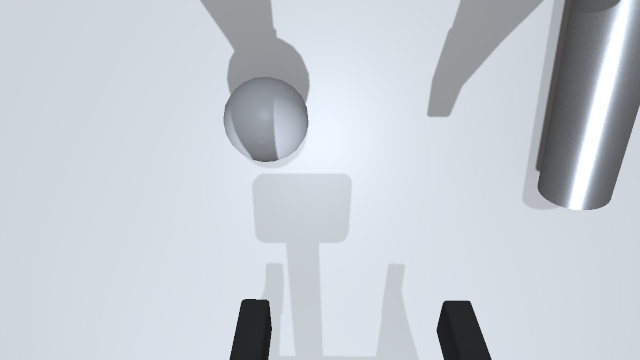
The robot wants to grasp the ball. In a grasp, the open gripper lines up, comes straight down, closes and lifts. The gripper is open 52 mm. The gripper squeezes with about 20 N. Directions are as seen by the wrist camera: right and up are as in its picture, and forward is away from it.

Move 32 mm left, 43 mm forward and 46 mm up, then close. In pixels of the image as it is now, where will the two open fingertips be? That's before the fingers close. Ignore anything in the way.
(206, 168) and (332, 169)

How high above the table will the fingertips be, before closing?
15 mm

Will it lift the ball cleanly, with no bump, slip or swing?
No.

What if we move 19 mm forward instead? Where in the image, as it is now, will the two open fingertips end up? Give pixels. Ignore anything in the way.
(277, 297) and (423, 298)

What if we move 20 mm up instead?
(270, 248) and (439, 249)
